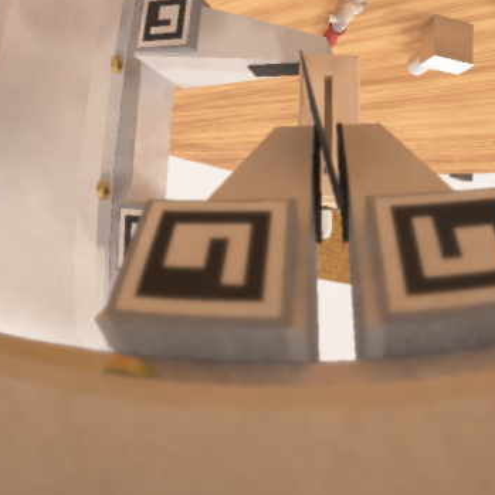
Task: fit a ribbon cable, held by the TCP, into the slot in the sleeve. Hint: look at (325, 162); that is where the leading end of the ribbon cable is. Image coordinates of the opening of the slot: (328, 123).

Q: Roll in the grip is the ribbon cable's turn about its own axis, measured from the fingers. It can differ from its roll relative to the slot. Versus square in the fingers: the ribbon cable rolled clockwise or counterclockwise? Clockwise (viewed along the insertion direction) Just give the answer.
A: counterclockwise
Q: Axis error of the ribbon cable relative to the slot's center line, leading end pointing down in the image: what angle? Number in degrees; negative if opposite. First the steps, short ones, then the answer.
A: Leading end at (325, 162)
30 mm back along its center line: (322, 139)
If it were straight, that would be at (316, 135)
The difference has a component of 3.1 px down in the image
At about 6.35 px/mm, that's 3.1 / 6.35 = 0.5 mm
Its tail end leans asin(0.5 / 30) = 1° that way, so its leading end points up in the image
=> -1
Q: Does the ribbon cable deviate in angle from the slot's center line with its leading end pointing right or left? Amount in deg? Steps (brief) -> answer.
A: Leading end at (325, 162)
30 mm back along its center line: (322, 139)
If it were straight, that would be at (316, 135)
The difference has a component of 5.9 px right
At about 6.47 px/mm, that's 5.9 / 6.47 = 0.9 mm
Its tail end leans asin(0.9 / 30) = 2° that way, so its leading end points left
=> left, 2°
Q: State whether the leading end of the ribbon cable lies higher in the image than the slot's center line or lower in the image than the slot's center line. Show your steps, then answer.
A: Leading end at (325, 162), slot at (328, 123)
Gap along the axis ≈ 5.0 mm
Pushed straight in, it lands at (326, 165)
Its miss has a component of 42.5 px down in the image
Scale that way ≈ 4.35 px/mm
Offset = 42.5 / 4.35 = 9.8 mm
=> lower
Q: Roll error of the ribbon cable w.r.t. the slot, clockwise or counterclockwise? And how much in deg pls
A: counterclockwise, 16°
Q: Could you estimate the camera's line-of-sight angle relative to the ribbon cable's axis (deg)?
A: 7°
